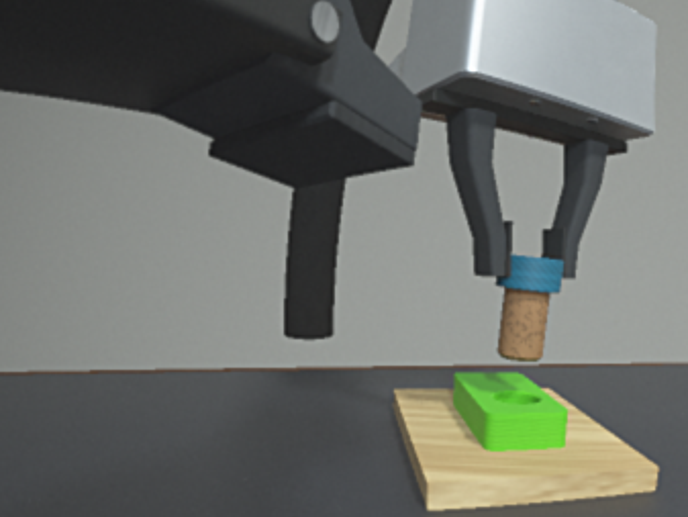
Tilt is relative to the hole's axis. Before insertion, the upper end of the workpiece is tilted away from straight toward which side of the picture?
Right

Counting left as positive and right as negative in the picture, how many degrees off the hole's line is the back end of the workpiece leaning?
-2°
